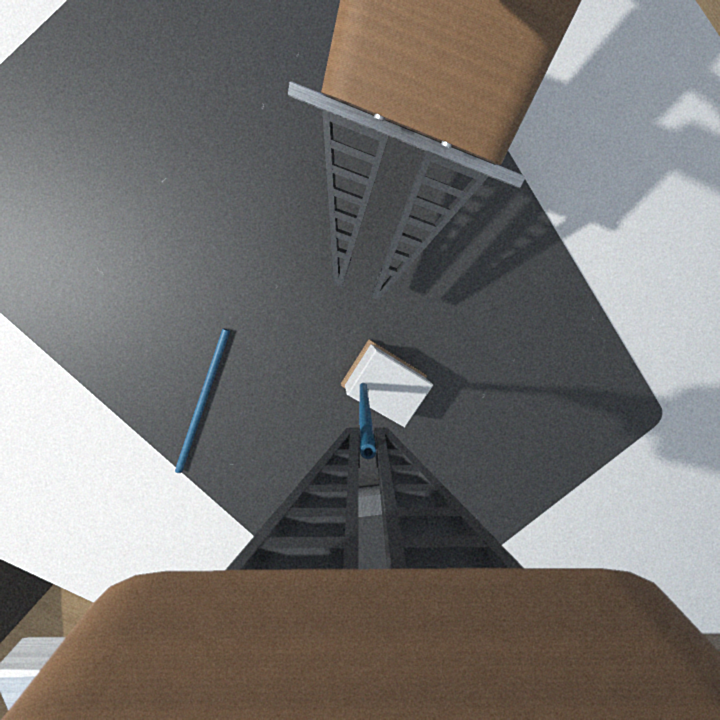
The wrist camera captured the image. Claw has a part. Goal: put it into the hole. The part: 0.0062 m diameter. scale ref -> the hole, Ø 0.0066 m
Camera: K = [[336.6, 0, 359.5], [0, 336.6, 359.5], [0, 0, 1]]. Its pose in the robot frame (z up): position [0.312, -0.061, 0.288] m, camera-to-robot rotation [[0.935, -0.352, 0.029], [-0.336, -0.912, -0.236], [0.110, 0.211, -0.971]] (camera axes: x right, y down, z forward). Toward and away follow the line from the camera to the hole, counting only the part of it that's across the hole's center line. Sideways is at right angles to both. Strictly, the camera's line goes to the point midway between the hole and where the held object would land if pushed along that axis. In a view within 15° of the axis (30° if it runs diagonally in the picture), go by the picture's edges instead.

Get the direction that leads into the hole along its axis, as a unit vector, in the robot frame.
[0.00, 0.00, -1.00]
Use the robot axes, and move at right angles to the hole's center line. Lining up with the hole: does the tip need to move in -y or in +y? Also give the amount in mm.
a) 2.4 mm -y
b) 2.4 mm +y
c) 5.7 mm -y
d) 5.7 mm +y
c
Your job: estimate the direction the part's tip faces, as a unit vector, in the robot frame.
[0.06, -0.13, -0.99]
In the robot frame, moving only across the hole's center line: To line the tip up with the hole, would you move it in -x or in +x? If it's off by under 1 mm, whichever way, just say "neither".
neither
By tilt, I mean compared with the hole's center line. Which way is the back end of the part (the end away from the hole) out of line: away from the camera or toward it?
Toward it
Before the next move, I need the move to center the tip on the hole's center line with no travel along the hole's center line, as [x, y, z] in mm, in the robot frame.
[0.4, -5.7, 0.0]
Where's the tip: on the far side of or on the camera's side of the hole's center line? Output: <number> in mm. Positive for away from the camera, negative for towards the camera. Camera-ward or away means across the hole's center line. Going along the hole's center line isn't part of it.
-5.7
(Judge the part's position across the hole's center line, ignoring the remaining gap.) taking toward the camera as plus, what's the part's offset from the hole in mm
+5.7 mm
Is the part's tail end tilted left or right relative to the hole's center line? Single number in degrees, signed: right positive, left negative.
-3.4
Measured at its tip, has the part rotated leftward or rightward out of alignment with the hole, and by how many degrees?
Rightward, 3.4°
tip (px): [363, 386]
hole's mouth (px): [365, 392]
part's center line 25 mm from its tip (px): [363, 393]
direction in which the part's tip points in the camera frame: [0.00, -0.11, 0.99]
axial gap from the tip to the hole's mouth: 1.7 mm
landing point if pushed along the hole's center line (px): [362, 385]
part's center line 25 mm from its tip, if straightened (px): [367, 396]
